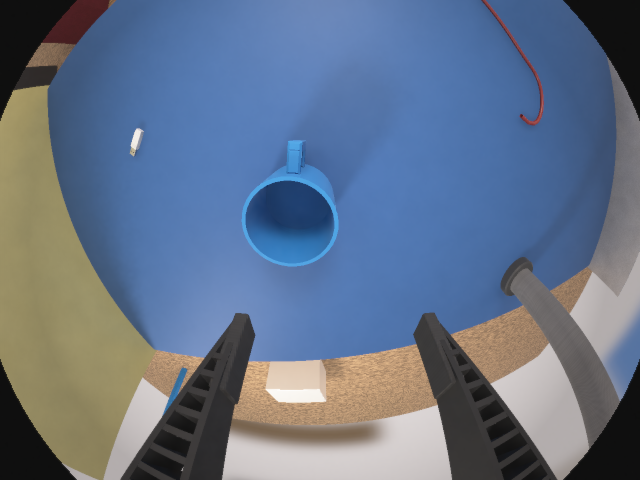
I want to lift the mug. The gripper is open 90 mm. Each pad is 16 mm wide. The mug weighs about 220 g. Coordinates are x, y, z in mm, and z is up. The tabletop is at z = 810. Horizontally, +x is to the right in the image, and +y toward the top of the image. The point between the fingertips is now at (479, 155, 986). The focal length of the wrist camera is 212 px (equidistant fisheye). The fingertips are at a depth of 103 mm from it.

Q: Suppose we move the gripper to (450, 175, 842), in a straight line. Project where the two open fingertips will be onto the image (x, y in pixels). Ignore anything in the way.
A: (261, 203) and (345, 203)

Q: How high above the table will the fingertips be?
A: 32 mm

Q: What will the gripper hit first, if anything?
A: The mug

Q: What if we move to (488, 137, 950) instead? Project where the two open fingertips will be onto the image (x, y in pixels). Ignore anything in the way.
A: (283, 303) and (406, 301)

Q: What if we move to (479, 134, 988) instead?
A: (259, 349) and (408, 347)
